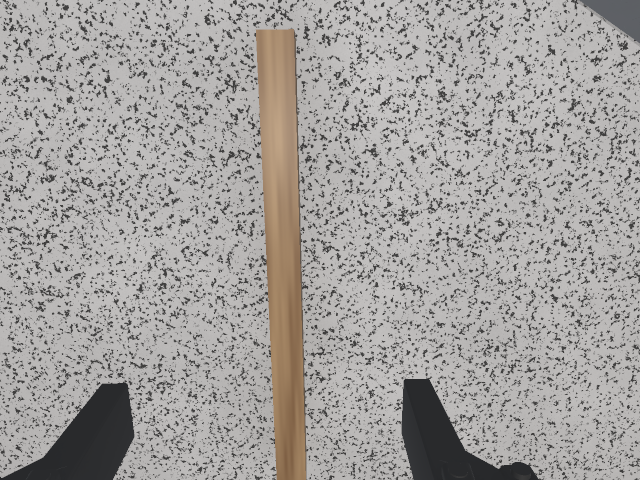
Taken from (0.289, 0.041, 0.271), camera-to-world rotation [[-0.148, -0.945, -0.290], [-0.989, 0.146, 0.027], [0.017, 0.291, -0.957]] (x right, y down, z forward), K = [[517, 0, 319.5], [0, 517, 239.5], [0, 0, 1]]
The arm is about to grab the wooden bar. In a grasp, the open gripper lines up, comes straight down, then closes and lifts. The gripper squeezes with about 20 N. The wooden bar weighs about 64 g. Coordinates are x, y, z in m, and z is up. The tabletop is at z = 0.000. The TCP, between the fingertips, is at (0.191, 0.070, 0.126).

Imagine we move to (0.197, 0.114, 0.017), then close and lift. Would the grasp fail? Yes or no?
Yes

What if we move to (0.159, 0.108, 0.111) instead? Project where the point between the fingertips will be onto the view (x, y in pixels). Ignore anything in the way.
(185, 473)

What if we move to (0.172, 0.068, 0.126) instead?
(282, 456)
